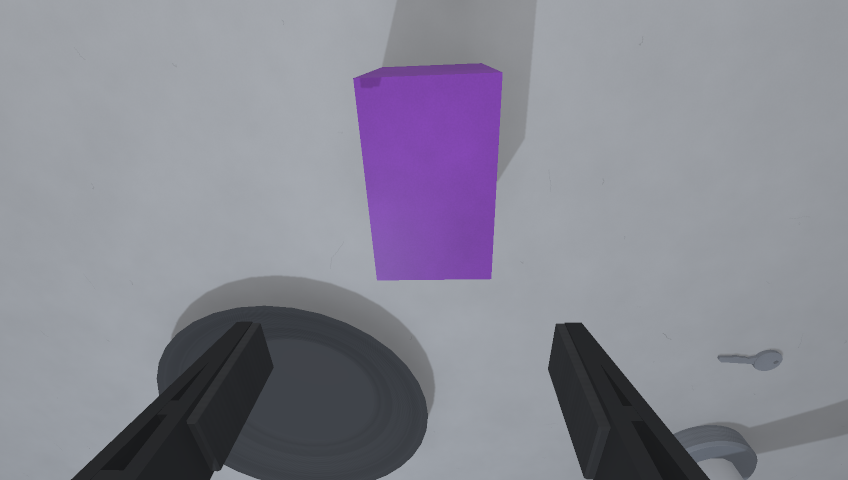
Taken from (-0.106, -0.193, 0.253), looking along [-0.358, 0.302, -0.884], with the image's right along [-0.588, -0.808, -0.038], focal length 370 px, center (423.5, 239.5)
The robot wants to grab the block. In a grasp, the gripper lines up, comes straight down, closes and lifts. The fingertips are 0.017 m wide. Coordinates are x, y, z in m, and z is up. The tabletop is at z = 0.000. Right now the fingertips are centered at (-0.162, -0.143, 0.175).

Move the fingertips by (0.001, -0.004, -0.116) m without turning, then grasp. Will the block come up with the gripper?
Yes.

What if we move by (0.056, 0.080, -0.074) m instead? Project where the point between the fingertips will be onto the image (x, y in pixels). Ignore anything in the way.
(212, 229)

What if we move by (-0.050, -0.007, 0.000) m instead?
(518, 433)

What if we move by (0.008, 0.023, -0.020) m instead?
(342, 316)

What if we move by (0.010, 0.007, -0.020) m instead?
(376, 292)

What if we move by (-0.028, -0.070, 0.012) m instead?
(725, 331)

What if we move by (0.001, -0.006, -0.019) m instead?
(423, 293)

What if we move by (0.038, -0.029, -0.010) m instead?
(409, 170)

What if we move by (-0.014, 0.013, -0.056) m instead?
(414, 286)
